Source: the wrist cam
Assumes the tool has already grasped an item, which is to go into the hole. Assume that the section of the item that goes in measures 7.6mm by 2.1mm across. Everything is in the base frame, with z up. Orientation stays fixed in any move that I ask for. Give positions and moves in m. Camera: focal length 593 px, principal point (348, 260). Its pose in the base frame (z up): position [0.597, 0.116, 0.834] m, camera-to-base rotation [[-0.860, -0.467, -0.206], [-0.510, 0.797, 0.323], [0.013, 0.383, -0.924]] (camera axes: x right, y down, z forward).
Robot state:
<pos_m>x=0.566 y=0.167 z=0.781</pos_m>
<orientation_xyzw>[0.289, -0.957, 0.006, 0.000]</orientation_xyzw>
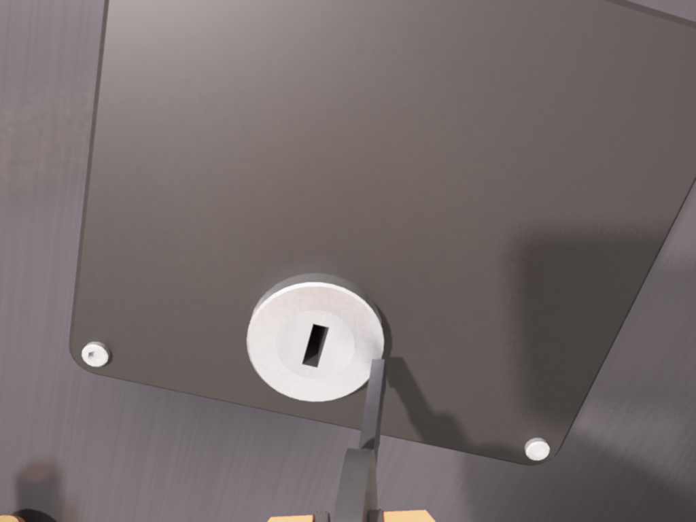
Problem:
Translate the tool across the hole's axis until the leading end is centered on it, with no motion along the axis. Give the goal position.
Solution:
x=0.578 y=0.169 z=0.781

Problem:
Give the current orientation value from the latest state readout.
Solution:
[0.289, -0.957, 0.006, 0.000]
